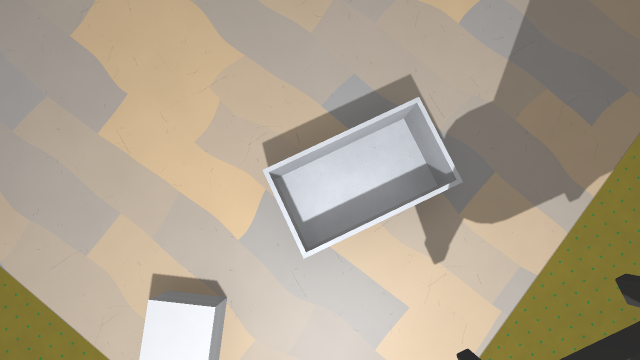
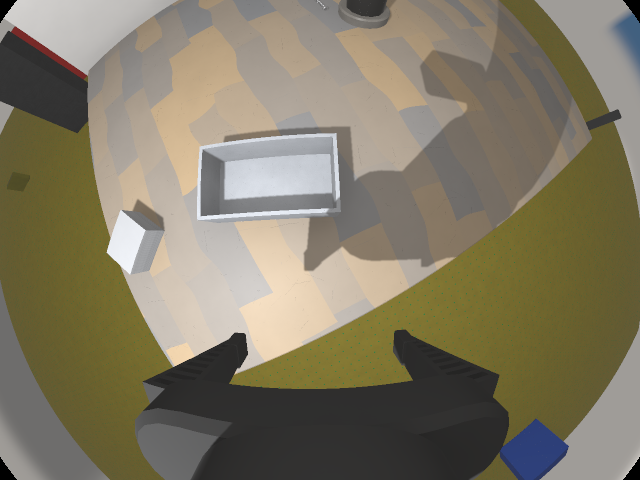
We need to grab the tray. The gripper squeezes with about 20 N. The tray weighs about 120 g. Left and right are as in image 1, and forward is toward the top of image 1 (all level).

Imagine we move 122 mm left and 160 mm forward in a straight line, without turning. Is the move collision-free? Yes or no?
Yes
